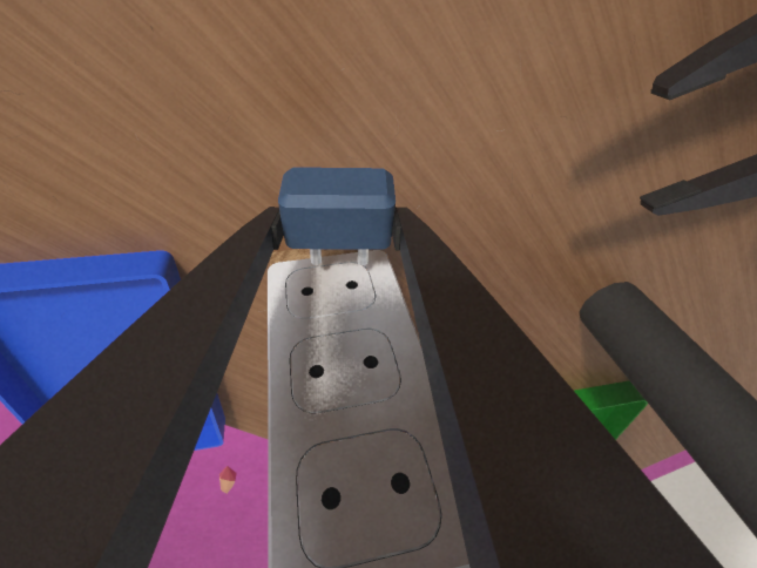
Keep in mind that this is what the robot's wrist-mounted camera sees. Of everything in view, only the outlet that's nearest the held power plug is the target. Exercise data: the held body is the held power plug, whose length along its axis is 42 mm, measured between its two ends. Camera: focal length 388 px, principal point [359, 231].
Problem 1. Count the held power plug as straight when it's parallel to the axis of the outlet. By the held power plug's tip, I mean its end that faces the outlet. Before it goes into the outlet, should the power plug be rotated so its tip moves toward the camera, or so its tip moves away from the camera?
It should be rotated so its tip moves toward the camera.
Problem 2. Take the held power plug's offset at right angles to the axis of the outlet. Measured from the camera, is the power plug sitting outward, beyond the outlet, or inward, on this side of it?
Outward
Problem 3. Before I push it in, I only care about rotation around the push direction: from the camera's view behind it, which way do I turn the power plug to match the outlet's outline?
Counterclockwise
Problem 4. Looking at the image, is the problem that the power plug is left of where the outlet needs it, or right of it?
It's right of it.
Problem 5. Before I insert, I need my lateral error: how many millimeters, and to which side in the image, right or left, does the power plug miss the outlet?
4.7 mm, right
